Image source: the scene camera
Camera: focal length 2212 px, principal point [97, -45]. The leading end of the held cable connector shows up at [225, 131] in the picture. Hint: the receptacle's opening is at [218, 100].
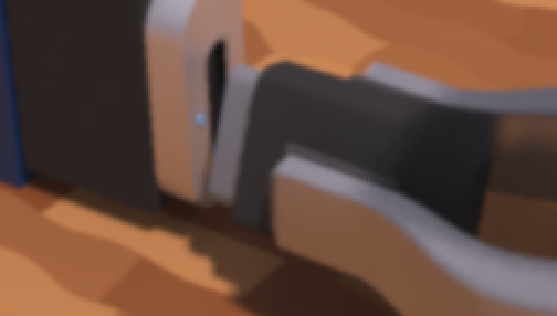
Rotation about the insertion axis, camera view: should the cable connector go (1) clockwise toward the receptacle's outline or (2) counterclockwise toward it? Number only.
2
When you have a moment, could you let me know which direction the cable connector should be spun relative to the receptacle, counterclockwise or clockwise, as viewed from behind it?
Counterclockwise
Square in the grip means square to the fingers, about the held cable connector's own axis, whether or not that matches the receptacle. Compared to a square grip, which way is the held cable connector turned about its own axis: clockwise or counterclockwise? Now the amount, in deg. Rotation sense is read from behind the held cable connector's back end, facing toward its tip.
clockwise, 25 degrees
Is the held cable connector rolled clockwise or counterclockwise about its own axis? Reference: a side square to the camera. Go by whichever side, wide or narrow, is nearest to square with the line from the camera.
counterclockwise
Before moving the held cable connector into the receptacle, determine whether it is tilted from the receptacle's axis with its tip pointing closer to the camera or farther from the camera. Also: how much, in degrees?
0 degrees
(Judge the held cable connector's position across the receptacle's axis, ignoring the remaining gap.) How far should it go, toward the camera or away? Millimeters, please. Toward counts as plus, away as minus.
-2.8 mm
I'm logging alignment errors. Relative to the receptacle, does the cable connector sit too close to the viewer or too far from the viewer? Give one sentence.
It sits too close to the viewer.
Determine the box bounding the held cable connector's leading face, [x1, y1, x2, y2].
[207, 63, 243, 199]
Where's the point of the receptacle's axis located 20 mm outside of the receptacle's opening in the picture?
[317, 133]
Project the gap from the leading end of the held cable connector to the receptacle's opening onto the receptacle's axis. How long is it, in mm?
4.6 mm
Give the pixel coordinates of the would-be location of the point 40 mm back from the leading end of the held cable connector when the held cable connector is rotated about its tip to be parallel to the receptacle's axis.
[431, 202]
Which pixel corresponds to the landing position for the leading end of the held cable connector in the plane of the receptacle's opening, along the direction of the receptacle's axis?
[203, 124]
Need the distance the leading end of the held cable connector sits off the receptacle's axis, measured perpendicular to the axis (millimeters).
5.6 mm
